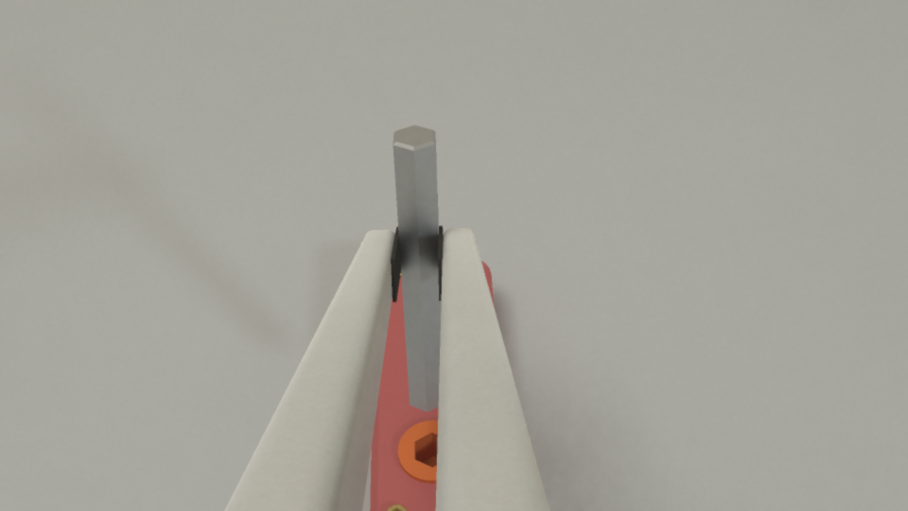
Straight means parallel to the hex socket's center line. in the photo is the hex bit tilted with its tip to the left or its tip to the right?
left

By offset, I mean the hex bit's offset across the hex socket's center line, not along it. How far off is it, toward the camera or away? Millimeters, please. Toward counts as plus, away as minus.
-4.0 mm

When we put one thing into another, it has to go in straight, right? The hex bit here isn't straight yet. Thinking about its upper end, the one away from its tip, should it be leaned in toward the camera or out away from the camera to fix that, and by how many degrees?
In toward the camera, 10.6 degrees.
